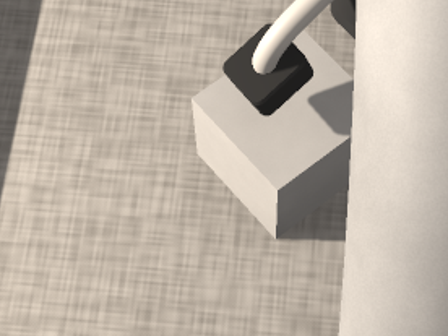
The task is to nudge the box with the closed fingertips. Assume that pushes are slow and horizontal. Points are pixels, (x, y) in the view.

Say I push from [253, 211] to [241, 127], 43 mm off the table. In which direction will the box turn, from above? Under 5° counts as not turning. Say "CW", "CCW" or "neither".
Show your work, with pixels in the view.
In the view, it goes mostly up.
The center of mass is at [286, 133]. Projected to the push's height, it's at [287, 125].
The push's line passes left of the center of mass.
Pushing up, left of the center of mass, turns it clockwise.
Answer: CW
